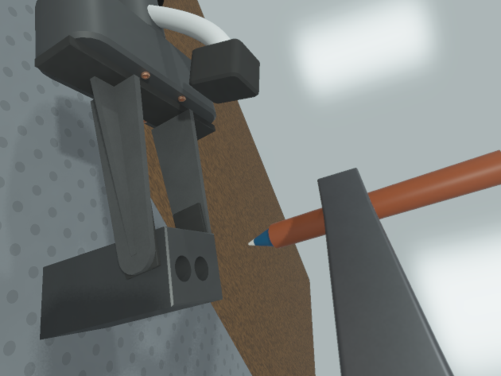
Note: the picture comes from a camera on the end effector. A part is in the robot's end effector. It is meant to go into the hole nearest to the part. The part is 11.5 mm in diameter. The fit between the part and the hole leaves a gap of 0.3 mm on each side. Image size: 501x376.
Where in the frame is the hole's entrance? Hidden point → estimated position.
[201, 268]
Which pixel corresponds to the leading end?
[249, 244]
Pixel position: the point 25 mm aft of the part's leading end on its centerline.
[292, 230]
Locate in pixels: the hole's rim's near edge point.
[194, 270]
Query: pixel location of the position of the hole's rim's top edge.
[199, 256]
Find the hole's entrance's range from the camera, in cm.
19.7 cm
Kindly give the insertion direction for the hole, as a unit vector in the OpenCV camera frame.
[-0.89, 0.34, 0.30]
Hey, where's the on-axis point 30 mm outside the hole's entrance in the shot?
[253, 253]
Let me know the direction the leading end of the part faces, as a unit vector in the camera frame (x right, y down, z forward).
[-0.82, 0.36, 0.44]
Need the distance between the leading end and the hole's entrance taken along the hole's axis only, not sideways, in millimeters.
29.1
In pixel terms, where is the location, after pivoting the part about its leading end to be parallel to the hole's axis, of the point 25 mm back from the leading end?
[296, 230]
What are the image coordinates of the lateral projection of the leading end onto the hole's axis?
[251, 254]
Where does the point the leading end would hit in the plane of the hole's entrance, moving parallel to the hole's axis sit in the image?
[199, 258]
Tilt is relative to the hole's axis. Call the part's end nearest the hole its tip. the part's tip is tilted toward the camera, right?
no
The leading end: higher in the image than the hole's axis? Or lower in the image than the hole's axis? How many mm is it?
5.0 mm higher
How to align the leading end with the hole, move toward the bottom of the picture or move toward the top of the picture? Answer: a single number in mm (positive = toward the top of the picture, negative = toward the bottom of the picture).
-5.0
